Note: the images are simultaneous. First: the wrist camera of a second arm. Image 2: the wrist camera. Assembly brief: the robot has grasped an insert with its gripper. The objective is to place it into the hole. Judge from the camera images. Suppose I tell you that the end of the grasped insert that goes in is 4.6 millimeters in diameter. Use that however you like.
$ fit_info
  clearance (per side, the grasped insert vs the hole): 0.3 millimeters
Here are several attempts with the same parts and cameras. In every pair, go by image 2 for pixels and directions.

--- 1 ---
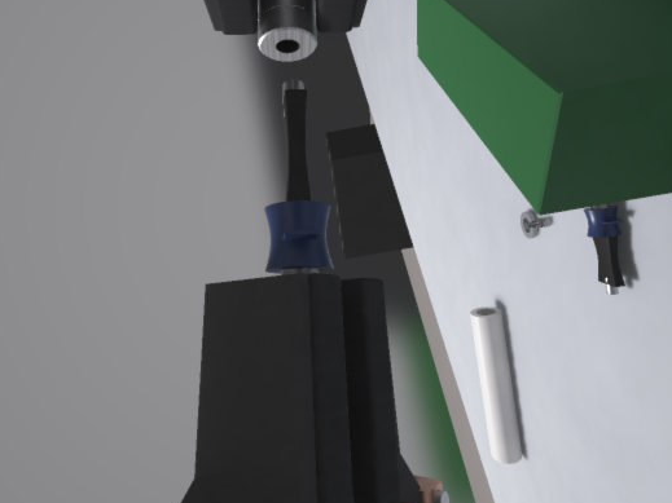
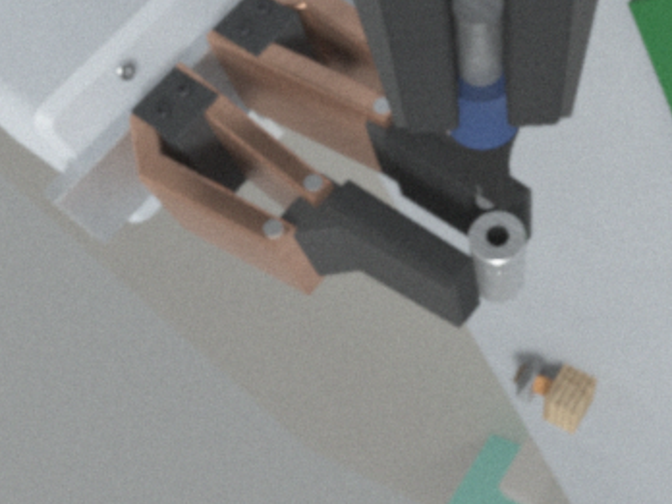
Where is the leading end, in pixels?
(487, 199)

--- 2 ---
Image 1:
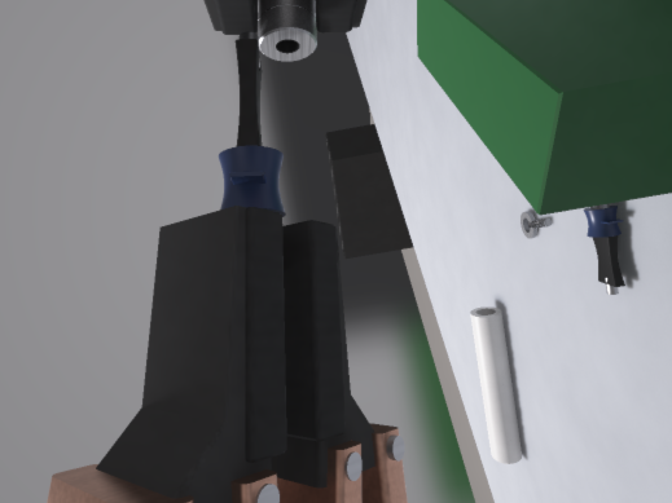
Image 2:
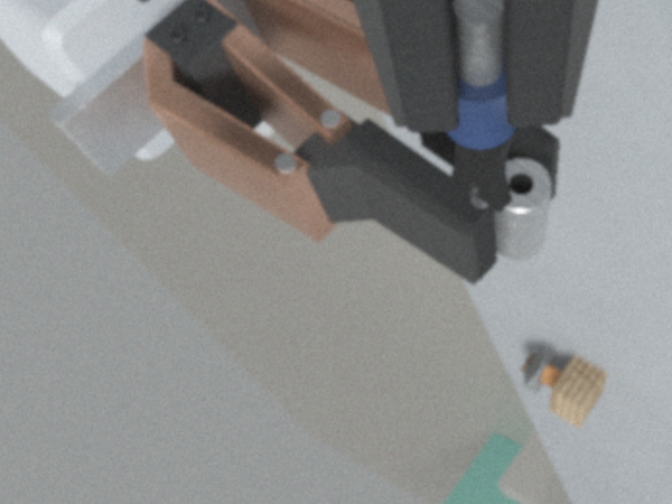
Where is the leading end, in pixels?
(481, 199)

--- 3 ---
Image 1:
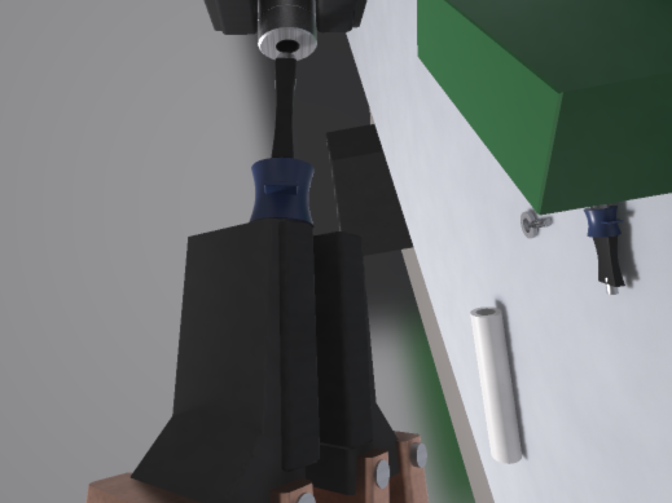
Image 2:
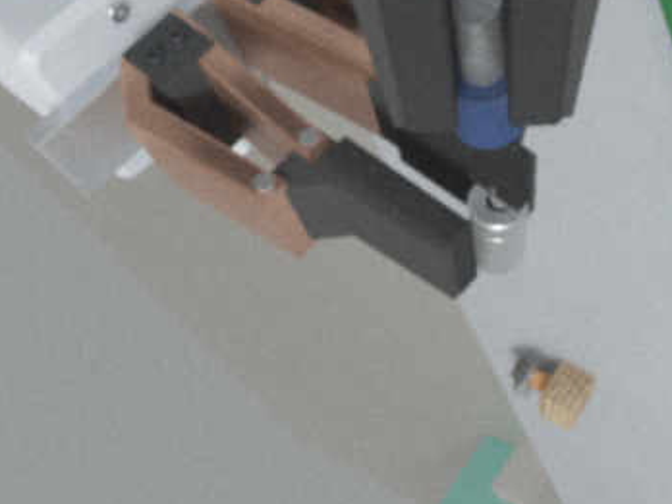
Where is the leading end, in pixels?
(501, 199)

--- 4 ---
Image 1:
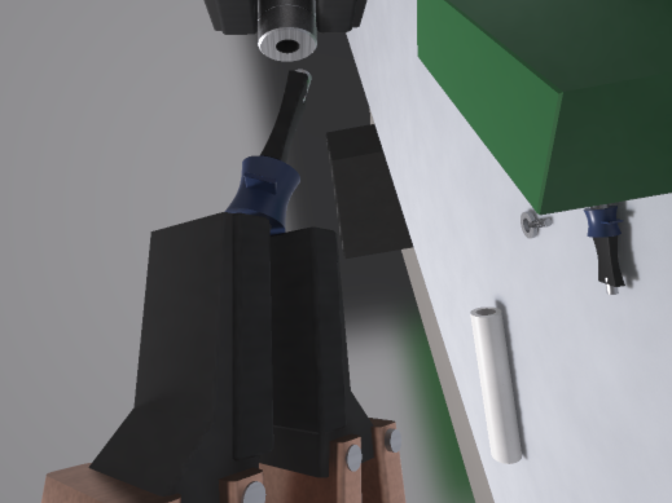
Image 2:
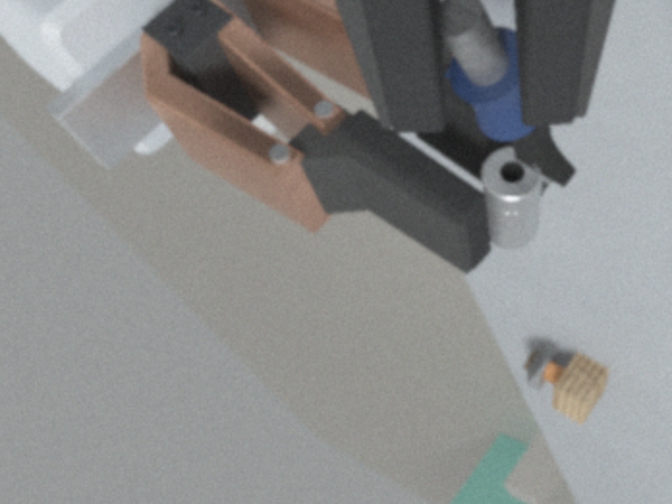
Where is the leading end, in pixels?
(551, 173)

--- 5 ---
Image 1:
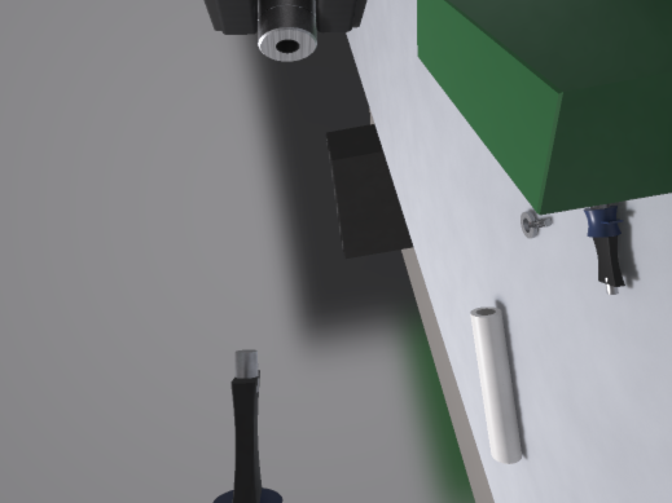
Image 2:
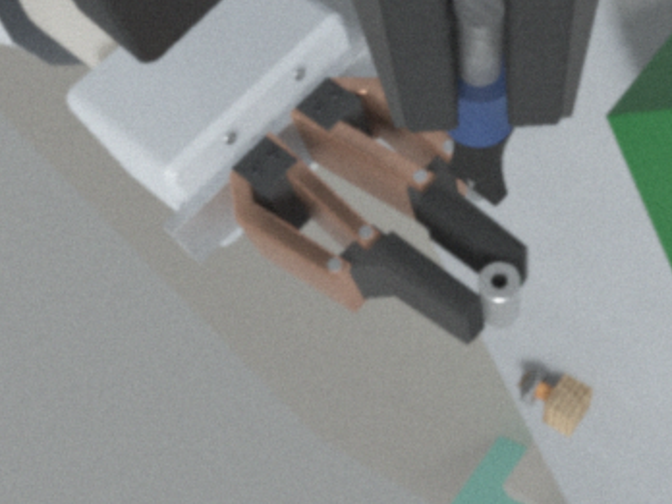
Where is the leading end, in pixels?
(477, 192)

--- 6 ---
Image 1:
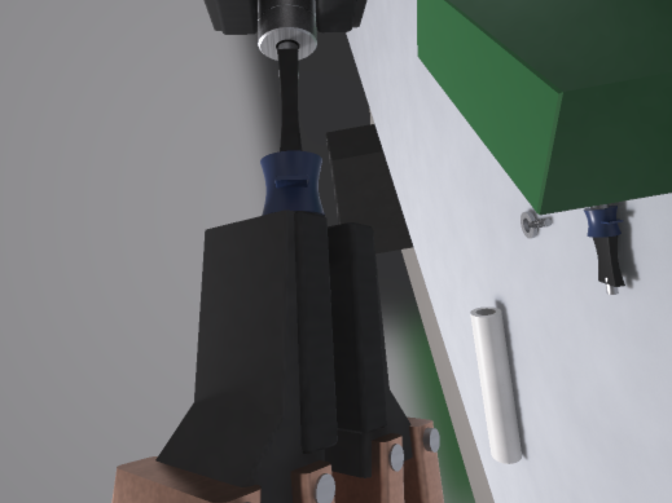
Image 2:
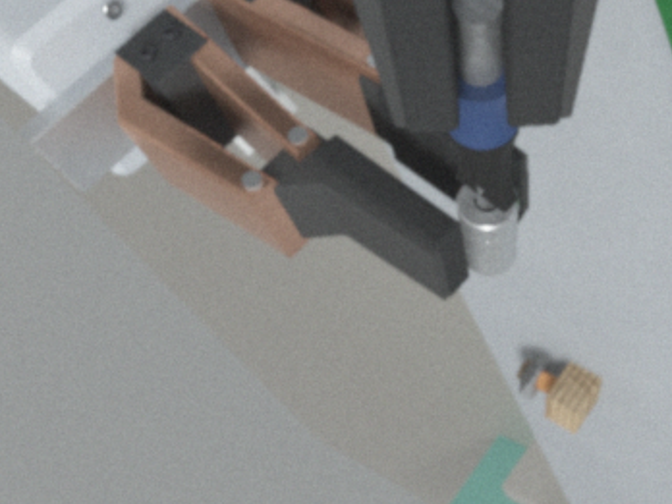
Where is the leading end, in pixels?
(487, 200)
